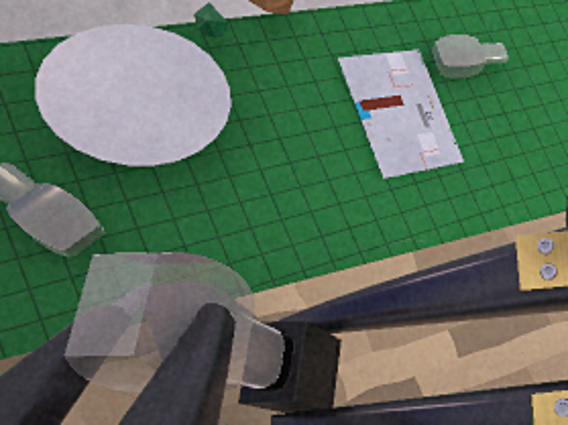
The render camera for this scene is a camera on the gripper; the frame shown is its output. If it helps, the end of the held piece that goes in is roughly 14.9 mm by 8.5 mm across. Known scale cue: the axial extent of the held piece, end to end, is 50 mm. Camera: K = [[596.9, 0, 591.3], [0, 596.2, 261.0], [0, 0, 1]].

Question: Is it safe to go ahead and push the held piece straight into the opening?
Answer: Yes. It's lined up and straight, so push it straight in.

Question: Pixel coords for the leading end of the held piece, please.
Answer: [266, 358]

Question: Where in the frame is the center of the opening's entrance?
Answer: [272, 361]

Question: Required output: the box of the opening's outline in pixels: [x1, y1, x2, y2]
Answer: [252, 331, 291, 391]

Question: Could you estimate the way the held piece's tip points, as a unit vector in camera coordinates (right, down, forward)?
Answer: [0.01, 0.34, 0.94]

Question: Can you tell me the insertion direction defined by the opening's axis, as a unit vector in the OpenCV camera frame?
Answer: [0.01, 0.34, 0.94]

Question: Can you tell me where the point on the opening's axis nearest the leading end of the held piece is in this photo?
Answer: [266, 358]

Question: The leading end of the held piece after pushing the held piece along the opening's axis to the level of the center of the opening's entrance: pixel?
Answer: [272, 361]
